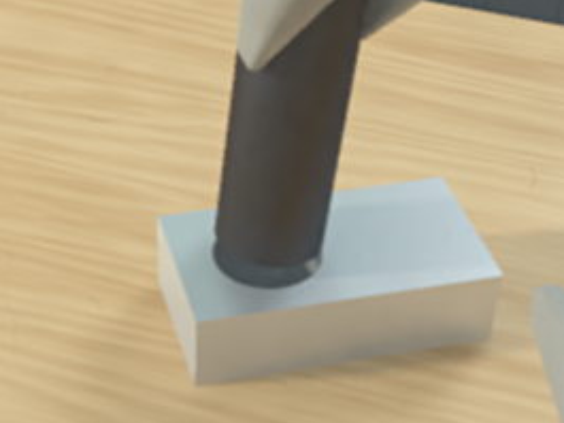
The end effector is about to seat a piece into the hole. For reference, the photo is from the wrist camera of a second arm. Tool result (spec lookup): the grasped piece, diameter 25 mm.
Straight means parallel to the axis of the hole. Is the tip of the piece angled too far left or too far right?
Too far left
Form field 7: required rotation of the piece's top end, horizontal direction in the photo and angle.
Left, 4°
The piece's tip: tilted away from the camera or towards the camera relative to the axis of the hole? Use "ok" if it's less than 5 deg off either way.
ok
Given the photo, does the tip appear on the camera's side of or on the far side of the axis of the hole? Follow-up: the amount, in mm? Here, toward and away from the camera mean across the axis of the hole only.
2.3 mm to the far side
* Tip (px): (269, 234)
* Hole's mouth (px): (267, 252)
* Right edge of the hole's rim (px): (322, 255)
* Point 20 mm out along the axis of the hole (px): (271, 181)
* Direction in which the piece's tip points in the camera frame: [-0.10, 0.77, 0.63]
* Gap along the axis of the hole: 3.5 mm
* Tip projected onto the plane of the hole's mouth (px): (268, 246)
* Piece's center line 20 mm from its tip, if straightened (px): (273, 162)
